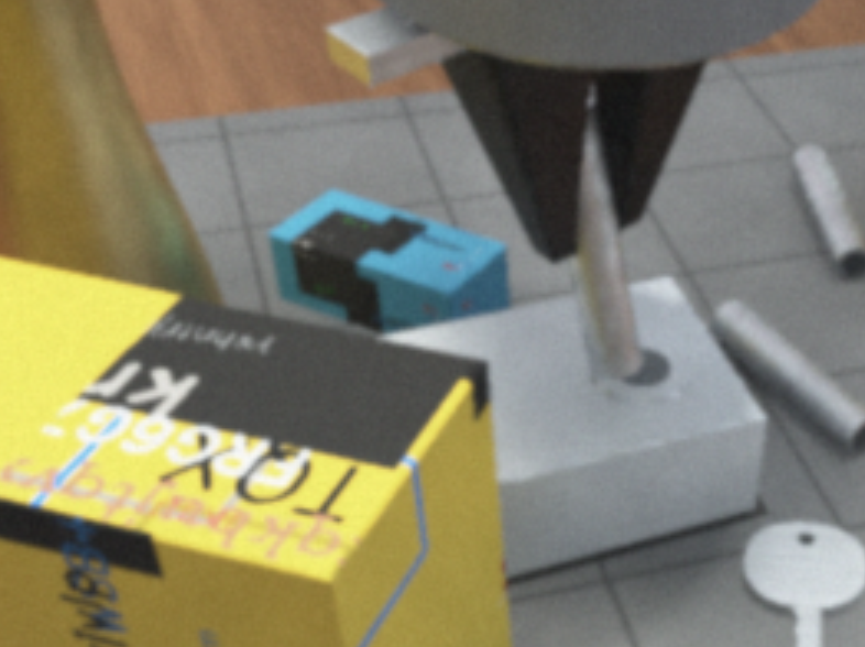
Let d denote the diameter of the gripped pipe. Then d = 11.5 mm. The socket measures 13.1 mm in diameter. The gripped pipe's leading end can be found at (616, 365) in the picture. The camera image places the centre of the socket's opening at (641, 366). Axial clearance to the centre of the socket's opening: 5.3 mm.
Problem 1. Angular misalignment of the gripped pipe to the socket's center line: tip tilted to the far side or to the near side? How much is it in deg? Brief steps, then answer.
If it were straight, the gripped pipe would be seen about 50° from end-on
It's seen about 60° from end-on
Its rear end leans 60 - 50 = 10° to the far side, so its tip points to the near side
Answer: 10° to the near side

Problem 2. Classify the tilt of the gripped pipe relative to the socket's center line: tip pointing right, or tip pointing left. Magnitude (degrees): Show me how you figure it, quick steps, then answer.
Tip at (616, 365)
30 mm back along its center line: (590, 237)
If it were straight, that would be at (619, 250)
The difference has a component of 29.5 px left
At about 5.02 px/mm, that's 29.5 / 5.02 = 5.9 mm
Its rear end leans asin(5.9 / 30) = 11° that way, so its tip points right
Answer: 11° right

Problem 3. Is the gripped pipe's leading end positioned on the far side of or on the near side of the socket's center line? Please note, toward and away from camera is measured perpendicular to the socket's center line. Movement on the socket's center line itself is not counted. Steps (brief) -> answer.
Tip at (616, 365), socket at (641, 366)
Gap along the axis ≈ 5.3 mm
Pushed straight in, it lands at (615, 384)
Its miss has a component of 18.4 px to the near side
Scale that way ≈ 3.01 px/mm
Offset = 18.4 / 3.01 = 6.1 mm
Answer: Near side
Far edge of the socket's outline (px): (641, 347)
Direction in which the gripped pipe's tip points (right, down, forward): [0.11, 0.79, 0.61]
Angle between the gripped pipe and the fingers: 15°
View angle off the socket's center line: 50°
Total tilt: 15°
